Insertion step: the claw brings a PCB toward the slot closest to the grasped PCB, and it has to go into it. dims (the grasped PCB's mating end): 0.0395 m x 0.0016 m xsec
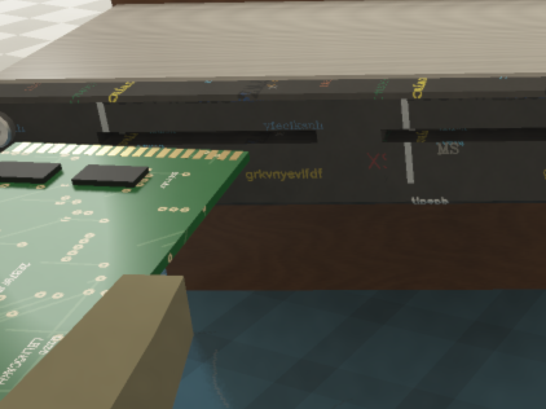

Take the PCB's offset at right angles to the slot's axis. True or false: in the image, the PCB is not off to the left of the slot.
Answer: False

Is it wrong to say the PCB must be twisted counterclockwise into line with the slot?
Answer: No

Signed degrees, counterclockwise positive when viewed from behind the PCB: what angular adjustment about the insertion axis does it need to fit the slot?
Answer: +2

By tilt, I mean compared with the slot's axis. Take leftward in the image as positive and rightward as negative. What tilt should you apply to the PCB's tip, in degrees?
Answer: 2°

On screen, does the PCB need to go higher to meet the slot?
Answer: No

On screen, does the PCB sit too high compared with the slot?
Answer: Yes
